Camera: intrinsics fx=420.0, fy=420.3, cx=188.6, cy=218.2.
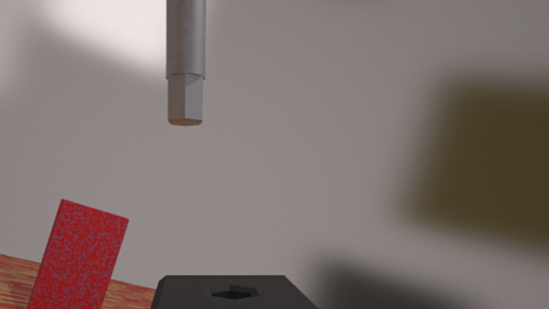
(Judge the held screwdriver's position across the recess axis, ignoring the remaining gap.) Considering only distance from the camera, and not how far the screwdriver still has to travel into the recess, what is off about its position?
It is too far from the camera
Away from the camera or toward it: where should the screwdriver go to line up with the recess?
Toward it
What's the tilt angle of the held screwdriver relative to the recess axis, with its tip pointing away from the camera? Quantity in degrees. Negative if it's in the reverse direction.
-1
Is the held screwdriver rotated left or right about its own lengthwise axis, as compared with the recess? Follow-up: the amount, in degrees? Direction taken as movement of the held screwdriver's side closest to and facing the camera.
0 degrees
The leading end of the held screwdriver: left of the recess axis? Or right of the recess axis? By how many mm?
Left, 10.2 mm
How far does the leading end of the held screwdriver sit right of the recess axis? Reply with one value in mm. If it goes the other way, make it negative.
-10.2
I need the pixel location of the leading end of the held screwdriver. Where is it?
(185,123)
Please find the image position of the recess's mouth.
(232,291)
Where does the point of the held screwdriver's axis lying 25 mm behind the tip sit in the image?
(186,8)
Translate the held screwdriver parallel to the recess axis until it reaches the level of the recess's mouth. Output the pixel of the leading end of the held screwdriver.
(185,280)
